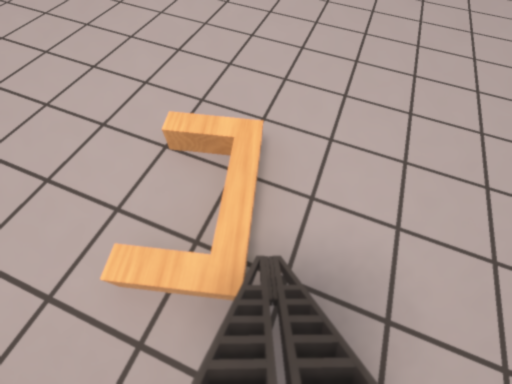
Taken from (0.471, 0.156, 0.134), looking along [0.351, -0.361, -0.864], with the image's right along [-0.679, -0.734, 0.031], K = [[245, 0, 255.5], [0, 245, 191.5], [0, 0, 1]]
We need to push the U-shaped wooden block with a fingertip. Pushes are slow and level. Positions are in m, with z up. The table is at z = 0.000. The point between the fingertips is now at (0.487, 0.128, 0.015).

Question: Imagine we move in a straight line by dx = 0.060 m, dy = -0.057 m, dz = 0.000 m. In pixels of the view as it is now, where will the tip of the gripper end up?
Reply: (266, 131)

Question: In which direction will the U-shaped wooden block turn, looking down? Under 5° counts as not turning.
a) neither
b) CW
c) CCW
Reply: a

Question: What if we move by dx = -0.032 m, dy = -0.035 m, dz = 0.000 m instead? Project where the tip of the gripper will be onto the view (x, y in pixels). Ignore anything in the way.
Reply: (365, 258)
